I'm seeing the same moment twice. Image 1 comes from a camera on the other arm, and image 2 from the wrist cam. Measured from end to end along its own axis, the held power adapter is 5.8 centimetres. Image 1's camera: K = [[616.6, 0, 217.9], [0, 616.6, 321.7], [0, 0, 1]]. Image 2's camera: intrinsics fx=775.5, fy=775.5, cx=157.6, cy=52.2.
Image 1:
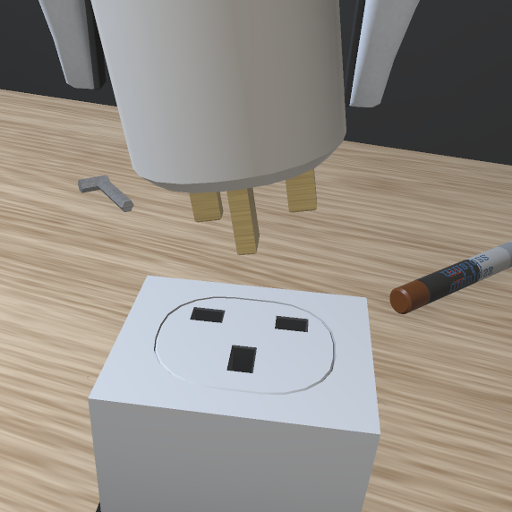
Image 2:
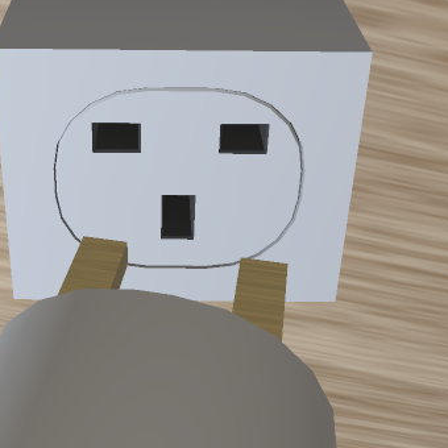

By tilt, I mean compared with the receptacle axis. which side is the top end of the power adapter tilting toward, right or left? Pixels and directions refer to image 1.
left
